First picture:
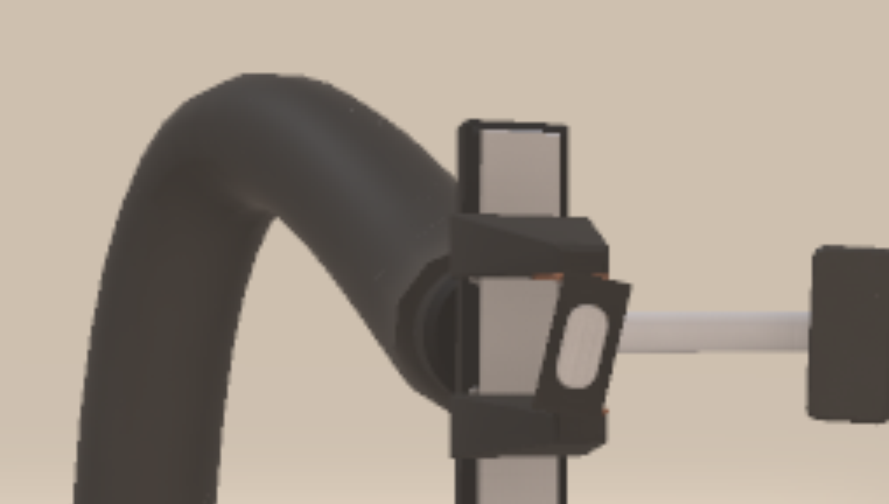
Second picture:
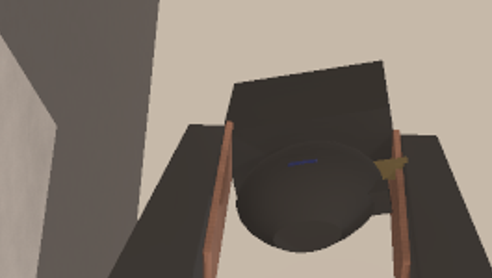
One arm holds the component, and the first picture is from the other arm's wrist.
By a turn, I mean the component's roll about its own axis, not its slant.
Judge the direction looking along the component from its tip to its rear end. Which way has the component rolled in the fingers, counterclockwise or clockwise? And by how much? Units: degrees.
12 degrees clockwise

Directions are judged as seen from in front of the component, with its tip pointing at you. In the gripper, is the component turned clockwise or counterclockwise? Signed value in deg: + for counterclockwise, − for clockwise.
-12

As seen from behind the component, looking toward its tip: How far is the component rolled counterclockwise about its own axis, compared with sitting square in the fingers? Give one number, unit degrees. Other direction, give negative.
12
